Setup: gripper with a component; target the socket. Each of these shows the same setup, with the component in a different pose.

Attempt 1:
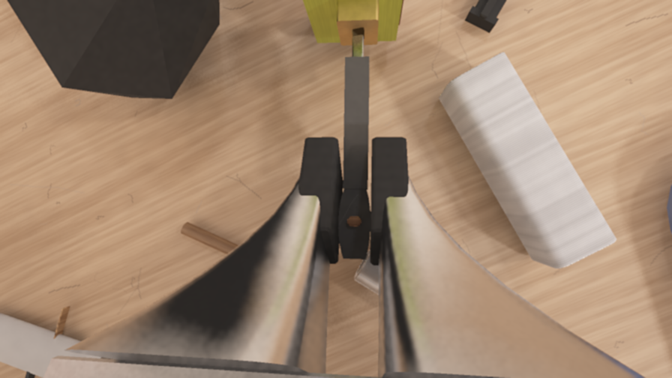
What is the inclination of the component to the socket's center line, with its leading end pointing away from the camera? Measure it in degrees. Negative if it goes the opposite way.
0

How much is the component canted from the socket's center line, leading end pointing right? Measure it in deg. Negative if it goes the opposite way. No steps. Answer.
0

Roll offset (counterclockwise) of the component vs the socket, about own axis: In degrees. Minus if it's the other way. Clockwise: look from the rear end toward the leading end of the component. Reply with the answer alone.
0

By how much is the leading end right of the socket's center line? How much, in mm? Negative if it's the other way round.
0
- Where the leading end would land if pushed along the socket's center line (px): (358, 33)

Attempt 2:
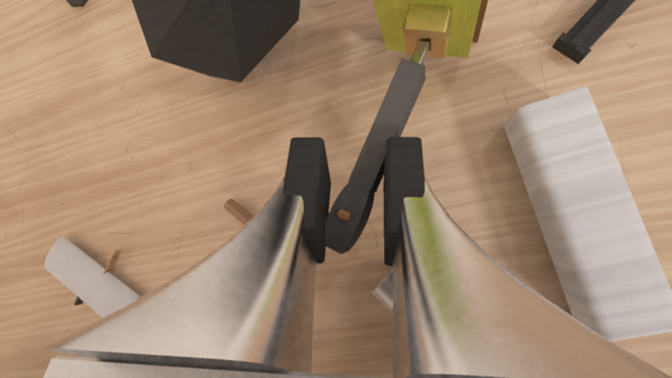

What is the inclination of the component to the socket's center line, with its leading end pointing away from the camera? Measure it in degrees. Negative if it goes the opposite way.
-2

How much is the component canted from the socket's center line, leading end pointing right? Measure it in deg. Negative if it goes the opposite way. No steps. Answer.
10

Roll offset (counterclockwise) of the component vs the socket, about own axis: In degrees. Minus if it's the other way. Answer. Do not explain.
-1

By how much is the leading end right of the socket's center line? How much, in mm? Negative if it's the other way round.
0
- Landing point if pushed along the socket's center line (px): (424, 44)
